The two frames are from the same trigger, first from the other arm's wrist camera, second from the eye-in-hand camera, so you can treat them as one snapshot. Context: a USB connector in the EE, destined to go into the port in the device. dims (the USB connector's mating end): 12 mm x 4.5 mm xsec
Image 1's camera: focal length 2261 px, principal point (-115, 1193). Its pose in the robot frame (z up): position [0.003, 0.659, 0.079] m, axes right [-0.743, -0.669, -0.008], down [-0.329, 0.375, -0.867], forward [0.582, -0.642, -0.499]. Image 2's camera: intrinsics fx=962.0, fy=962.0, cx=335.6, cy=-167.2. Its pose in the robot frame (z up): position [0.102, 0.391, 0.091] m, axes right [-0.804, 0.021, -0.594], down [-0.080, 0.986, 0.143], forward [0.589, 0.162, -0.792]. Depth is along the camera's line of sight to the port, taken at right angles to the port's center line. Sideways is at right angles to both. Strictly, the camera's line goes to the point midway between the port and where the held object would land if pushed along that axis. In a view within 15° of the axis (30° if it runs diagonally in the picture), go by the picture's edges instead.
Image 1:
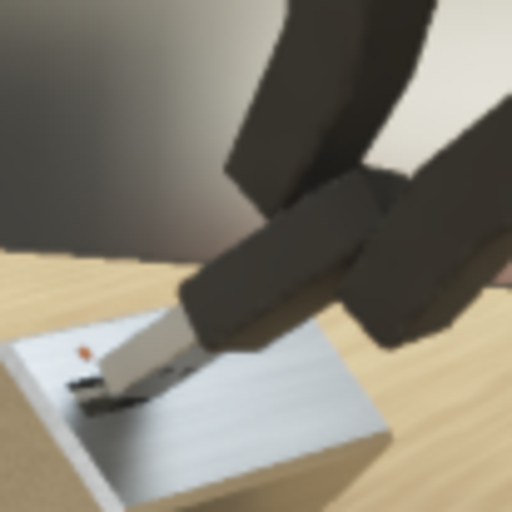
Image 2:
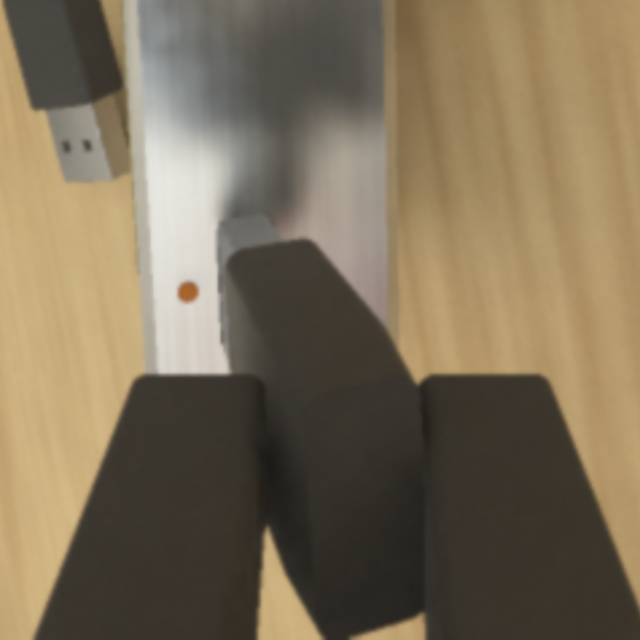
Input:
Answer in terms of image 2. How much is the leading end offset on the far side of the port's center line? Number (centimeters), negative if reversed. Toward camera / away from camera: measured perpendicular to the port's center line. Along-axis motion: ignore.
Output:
-0.2

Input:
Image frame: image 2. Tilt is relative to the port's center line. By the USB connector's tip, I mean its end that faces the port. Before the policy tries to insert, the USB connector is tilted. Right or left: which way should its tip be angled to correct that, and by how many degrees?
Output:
Right, 11 degrees

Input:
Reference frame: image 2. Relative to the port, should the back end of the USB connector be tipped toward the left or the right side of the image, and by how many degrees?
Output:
Toward the left side, 11 degrees

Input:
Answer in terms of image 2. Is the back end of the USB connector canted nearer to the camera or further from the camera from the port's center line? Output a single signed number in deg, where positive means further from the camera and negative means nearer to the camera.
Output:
-13

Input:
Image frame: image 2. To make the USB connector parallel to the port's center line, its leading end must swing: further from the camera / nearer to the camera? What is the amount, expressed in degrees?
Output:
Nearer, 13°

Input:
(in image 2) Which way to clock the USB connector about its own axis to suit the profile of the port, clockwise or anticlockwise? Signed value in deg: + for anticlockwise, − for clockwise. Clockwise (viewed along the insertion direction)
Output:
+1

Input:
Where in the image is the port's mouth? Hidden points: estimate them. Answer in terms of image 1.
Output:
(109, 392)

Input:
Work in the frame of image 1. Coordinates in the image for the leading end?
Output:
(127, 379)

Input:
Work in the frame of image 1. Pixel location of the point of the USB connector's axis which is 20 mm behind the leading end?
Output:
(278, 279)

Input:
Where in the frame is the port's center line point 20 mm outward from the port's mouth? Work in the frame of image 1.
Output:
(221, 263)

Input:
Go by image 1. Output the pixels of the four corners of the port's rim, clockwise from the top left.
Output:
(63, 382), (130, 366), (154, 401), (87, 418)

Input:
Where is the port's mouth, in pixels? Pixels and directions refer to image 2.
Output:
(243, 285)

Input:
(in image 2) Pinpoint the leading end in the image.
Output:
(244, 282)

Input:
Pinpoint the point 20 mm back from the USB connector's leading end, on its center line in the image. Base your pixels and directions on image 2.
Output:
(302, 386)

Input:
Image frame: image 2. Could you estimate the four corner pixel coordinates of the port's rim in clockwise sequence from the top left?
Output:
(215, 227), (266, 223), (271, 341), (220, 346)

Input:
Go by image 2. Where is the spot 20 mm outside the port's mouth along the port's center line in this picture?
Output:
(251, 453)

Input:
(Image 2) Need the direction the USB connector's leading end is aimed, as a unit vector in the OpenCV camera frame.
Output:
[-0.30, 0.07, 0.95]

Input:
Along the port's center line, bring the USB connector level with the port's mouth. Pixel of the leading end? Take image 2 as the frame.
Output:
(243, 270)

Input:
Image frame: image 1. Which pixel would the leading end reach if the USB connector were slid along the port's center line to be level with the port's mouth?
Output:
(118, 390)
